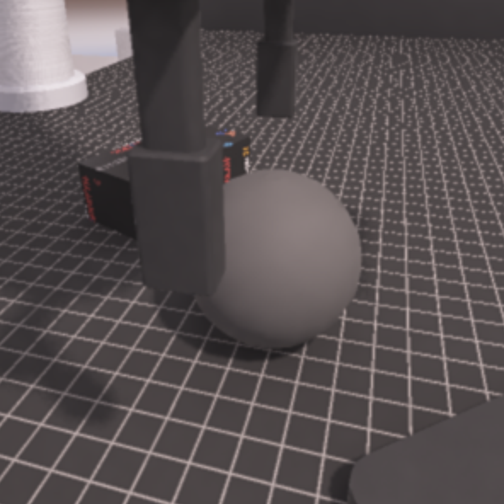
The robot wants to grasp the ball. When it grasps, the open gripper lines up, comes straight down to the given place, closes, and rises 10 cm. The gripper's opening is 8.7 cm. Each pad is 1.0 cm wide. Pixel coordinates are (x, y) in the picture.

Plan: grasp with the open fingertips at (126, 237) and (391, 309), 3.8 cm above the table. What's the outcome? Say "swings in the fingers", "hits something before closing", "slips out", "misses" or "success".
slips out
